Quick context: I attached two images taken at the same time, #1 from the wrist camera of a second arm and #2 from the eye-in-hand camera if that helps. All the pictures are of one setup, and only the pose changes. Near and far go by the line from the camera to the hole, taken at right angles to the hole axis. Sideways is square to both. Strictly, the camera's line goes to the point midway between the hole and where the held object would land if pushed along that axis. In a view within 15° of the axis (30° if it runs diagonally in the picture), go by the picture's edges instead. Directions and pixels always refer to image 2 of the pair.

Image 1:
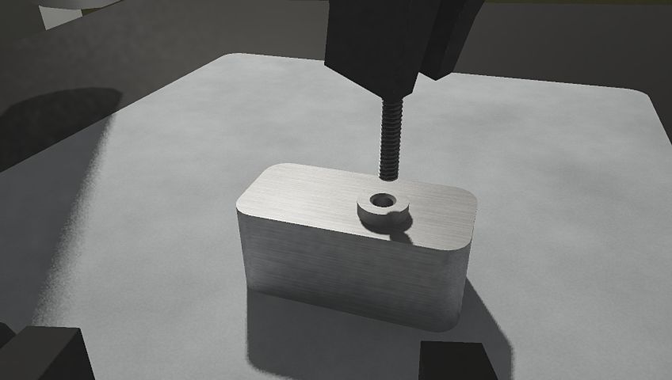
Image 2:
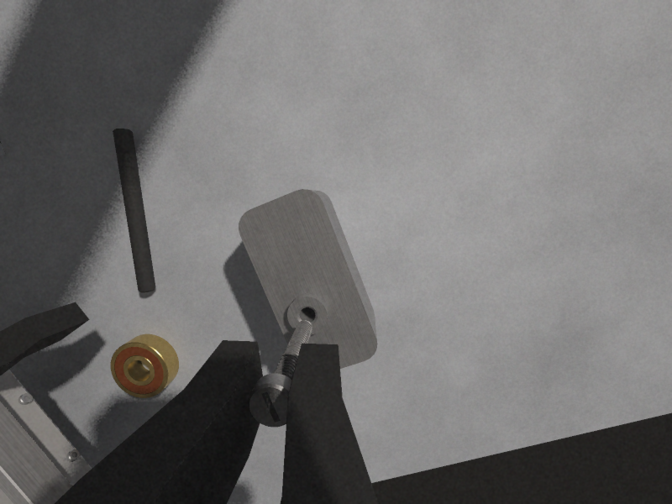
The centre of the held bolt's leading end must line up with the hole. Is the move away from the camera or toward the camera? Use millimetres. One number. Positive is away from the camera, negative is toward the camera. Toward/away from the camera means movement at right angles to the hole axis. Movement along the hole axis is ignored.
-0.8
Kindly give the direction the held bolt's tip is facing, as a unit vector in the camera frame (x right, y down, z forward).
[0.08, -0.18, 0.98]
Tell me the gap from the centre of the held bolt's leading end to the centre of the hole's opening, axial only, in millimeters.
8.2 mm

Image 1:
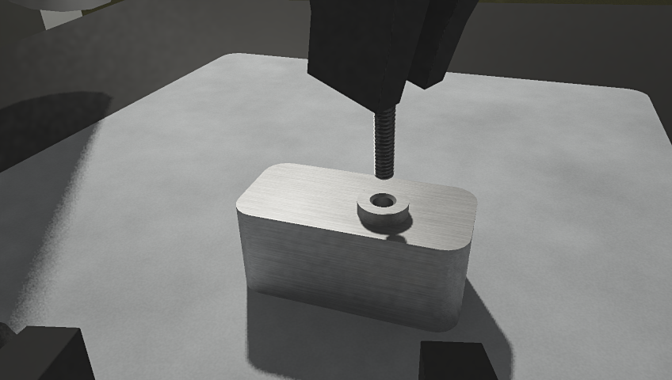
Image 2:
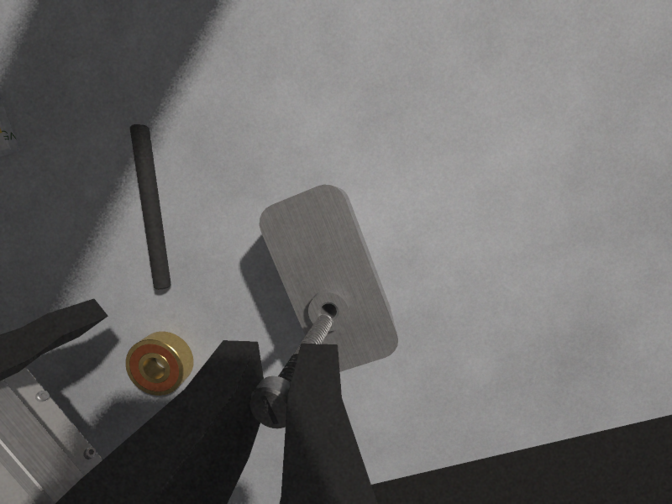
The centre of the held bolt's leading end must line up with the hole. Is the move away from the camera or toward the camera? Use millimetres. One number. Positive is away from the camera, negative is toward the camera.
0.0
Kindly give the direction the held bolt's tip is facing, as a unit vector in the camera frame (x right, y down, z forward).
[0.26, -0.26, 0.93]
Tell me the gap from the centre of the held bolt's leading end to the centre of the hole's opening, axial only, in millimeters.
9.1 mm
